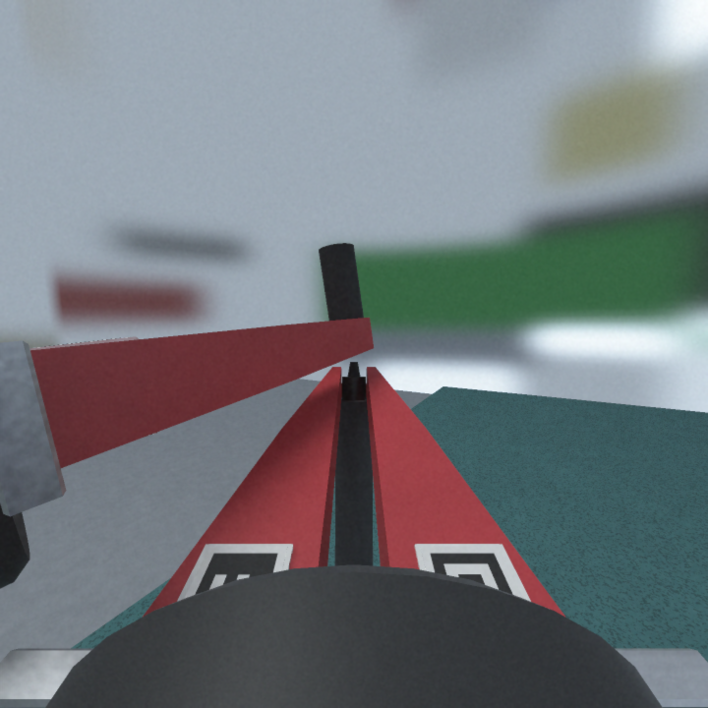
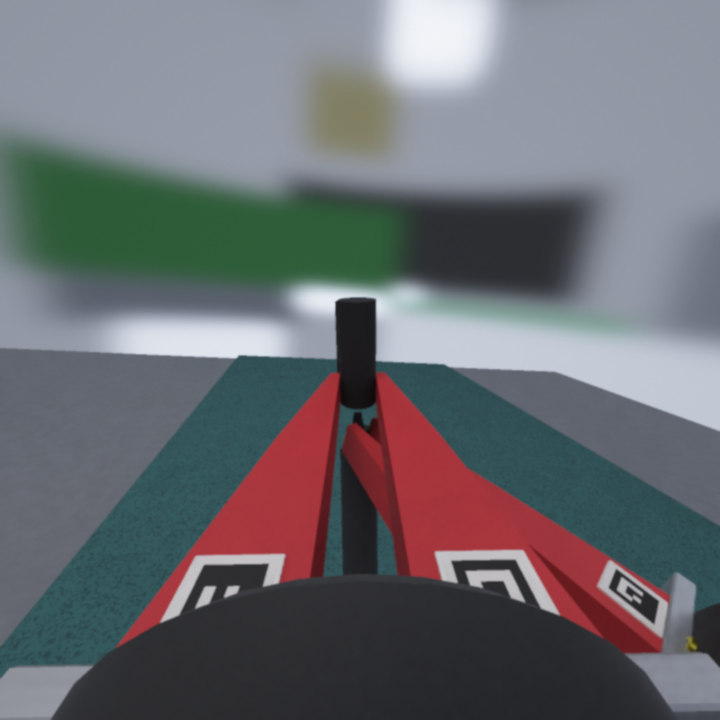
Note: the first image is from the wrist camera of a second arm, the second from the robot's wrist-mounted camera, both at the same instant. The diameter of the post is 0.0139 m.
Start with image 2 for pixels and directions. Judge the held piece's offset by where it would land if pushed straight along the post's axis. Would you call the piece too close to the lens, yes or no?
Yes
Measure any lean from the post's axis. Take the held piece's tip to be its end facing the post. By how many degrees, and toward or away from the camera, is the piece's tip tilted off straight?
13 degrees, away from the camera.
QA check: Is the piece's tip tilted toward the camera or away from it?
The tip is tilted 13° away from the camera.
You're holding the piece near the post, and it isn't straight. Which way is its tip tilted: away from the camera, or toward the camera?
away
